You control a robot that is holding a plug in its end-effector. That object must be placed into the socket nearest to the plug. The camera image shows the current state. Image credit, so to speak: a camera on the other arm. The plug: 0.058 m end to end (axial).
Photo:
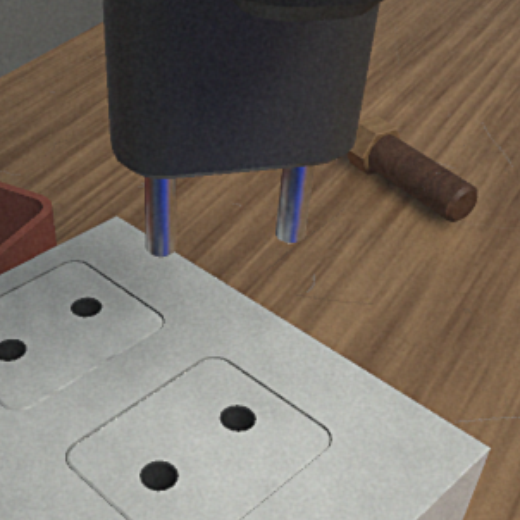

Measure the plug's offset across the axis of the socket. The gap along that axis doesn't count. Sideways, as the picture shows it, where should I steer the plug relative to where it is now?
Further left
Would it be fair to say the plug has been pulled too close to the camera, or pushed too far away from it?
pushed
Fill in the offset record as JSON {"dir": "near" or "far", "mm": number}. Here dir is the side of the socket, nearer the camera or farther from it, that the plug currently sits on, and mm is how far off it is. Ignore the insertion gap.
{"dir": "far", "mm": 4.9}
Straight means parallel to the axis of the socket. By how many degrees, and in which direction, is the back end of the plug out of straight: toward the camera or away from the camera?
2°, toward the camera
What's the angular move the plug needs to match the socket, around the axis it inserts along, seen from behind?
33 degrees counterclockwise
